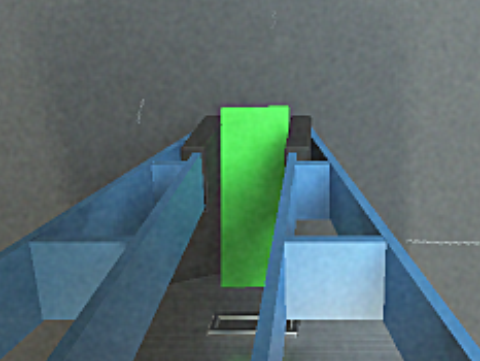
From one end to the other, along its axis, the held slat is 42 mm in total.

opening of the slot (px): (254, 321)
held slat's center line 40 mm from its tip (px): (255, 117)
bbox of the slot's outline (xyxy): [217, 317, 290, 326]
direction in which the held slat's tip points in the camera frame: [0.02, 0.99, -0.11]
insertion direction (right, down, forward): [0.00, 0.97, 0.26]
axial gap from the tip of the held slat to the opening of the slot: 9.2 mm
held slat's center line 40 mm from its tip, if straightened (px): (250, 124)
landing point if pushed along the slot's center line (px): (258, 319)
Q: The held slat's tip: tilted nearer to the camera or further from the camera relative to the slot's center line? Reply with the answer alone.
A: nearer
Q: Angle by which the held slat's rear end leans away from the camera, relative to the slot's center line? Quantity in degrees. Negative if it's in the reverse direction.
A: 22
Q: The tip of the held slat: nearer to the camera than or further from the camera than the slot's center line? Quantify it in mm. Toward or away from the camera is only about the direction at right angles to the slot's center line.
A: further, 0.9 mm
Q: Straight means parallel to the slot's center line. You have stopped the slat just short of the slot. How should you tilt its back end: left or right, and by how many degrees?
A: Left, 2°
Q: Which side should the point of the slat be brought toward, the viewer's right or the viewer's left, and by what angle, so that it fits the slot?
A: The viewer's right, 2°
